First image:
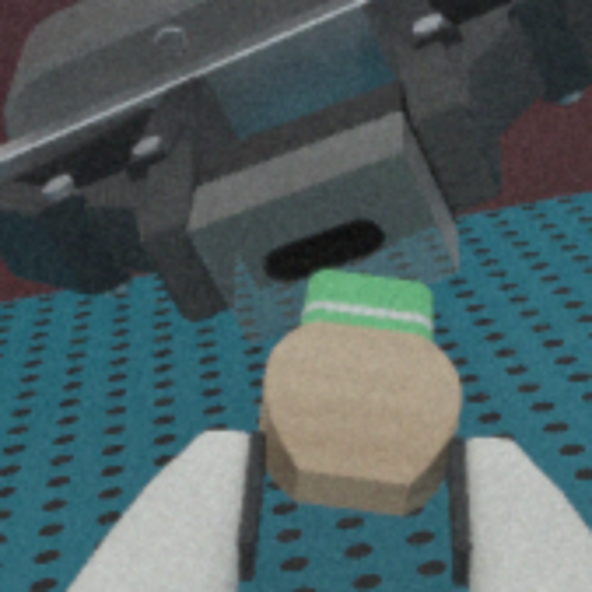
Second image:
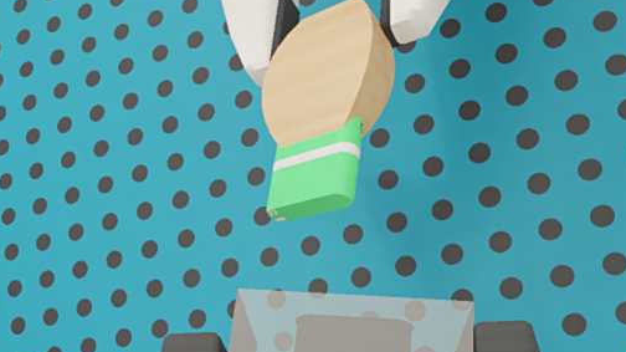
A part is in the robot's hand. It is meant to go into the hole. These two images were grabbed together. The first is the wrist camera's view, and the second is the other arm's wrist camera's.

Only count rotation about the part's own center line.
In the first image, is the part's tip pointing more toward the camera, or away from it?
Away
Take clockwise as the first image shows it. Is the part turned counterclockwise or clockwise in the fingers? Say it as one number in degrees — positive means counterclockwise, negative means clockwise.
-6
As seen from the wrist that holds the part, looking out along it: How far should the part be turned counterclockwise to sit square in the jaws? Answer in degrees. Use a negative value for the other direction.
6
